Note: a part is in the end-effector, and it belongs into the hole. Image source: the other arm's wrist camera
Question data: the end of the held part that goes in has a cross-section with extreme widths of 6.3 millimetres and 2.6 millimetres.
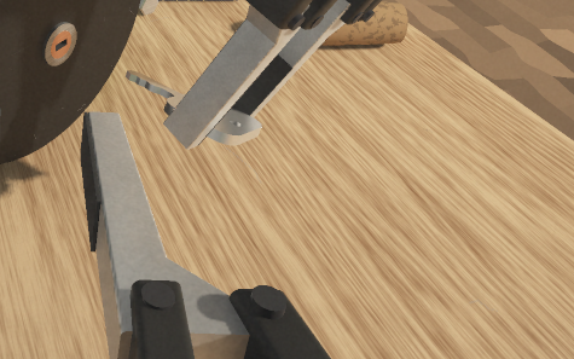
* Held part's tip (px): [127, 73]
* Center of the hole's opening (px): [61, 44]
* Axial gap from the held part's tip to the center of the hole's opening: 32.8 mm
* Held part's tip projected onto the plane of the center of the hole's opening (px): [63, 40]
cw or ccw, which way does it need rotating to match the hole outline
ccw
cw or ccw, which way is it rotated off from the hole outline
cw
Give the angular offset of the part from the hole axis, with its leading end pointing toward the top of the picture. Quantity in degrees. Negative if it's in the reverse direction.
0.4
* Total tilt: 0.5°
